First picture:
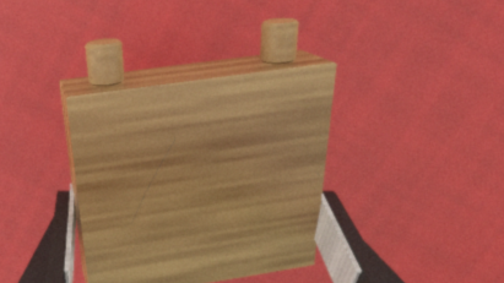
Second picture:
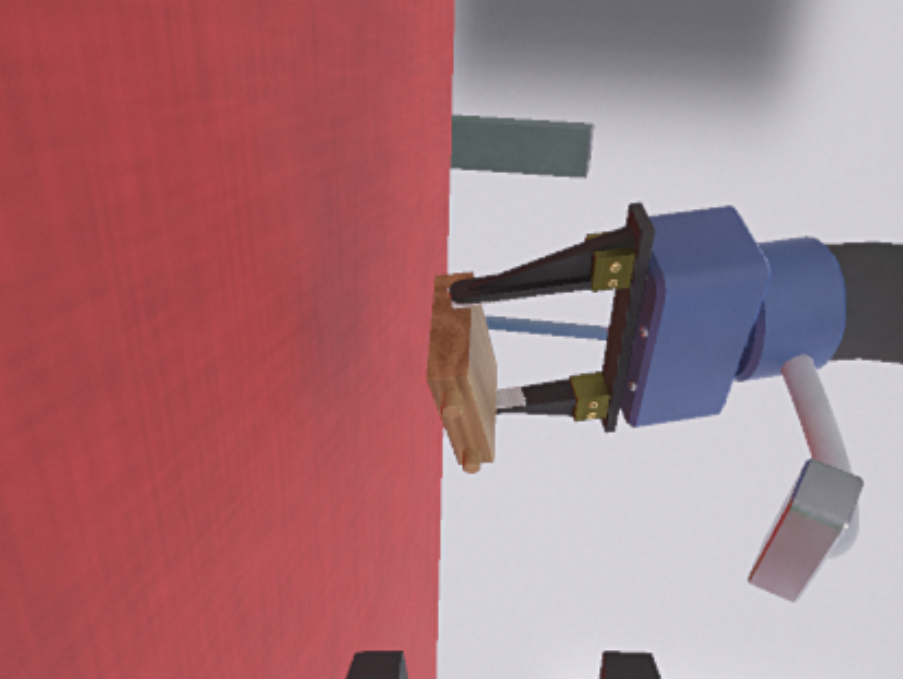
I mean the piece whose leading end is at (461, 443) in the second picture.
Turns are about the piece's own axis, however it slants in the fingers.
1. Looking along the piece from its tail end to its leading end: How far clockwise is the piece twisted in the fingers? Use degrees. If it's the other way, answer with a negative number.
9
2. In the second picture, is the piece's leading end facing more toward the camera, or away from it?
Toward
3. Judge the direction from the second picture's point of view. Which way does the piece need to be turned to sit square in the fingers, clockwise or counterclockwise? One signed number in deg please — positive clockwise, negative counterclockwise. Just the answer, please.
9
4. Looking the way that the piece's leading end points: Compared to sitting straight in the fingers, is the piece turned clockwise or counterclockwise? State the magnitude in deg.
Clockwise, 9°
